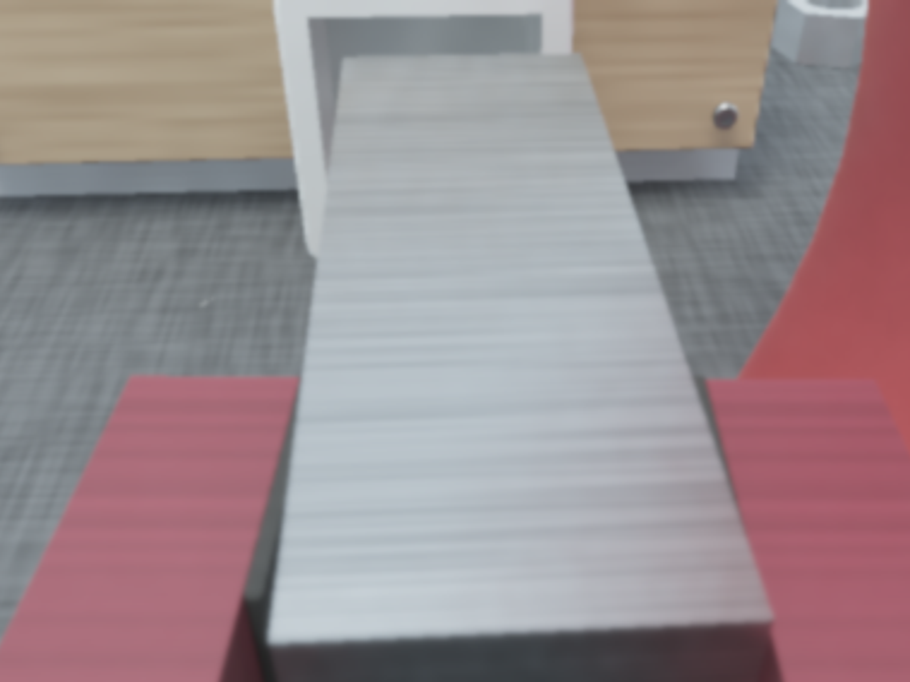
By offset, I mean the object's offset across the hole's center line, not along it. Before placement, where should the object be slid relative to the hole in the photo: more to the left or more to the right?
It should be slid more to the left.

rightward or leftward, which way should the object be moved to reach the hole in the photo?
leftward

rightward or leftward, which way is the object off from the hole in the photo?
rightward
